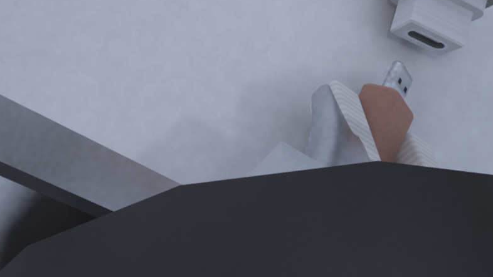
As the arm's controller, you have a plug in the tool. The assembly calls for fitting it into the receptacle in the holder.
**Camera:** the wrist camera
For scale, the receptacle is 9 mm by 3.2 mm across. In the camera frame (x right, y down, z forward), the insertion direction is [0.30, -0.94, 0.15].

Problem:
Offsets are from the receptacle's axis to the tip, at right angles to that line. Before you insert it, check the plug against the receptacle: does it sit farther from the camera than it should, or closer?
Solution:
Closer
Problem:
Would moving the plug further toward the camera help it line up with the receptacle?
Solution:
No
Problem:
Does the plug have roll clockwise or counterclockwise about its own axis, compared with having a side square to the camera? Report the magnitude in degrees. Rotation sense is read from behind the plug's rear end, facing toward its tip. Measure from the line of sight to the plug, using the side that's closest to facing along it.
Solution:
29 degrees counterclockwise
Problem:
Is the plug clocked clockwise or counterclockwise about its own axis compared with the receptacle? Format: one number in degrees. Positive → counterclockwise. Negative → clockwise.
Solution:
-36
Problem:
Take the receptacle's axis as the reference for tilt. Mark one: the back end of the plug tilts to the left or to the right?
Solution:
left
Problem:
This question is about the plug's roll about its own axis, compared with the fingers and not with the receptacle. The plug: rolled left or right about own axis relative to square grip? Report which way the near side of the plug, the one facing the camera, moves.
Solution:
right
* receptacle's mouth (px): [426, 39]
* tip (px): [403, 70]
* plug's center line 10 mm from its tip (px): [384, 112]
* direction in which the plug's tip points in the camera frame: [0.44, -0.89, 0.14]
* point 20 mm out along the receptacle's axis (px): [402, 126]
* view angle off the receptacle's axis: 64 degrees
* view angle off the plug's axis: 67 degrees
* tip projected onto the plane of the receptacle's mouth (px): [414, 32]
